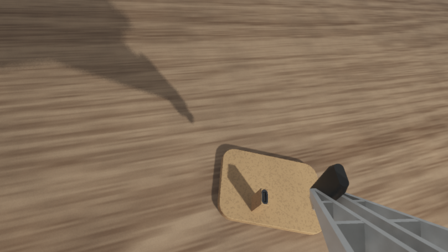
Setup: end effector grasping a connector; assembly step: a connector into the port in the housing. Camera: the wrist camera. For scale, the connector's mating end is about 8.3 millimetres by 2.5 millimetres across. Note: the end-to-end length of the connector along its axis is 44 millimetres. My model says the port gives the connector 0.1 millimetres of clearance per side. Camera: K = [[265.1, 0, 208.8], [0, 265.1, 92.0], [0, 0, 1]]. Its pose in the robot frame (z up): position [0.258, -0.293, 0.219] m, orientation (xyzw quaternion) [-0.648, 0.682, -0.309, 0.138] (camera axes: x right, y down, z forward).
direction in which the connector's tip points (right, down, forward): [-0.01, 0.63, 0.78]
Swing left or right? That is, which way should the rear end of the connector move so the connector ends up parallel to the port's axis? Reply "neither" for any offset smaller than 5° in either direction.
right
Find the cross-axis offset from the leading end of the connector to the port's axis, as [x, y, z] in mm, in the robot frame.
[16.4, 9.9, 0.0]
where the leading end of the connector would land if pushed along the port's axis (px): (282, 219)
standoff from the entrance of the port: 41.9 mm
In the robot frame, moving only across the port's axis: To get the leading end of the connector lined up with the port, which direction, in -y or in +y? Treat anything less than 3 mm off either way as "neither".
+y
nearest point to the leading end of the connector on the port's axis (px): (289, 176)
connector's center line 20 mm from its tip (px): (324, 191)
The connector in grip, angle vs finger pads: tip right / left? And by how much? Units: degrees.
1° left
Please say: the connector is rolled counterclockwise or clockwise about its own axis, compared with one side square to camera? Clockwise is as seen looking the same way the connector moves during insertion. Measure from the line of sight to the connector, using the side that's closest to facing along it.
clockwise
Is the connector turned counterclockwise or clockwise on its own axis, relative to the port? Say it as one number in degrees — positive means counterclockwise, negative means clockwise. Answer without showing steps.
8
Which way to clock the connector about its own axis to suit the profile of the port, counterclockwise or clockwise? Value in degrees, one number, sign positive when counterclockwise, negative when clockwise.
-8
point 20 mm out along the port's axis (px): (275, 188)
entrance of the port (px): (264, 196)
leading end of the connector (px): (312, 203)
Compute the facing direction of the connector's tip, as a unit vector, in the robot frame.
[-0.05, -0.20, -0.98]
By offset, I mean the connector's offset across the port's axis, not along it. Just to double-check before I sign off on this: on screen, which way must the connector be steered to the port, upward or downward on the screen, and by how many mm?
Upward, 15.1 mm
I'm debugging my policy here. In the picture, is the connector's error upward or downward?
Downward
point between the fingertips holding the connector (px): (321, 191)
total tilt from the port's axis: 12°
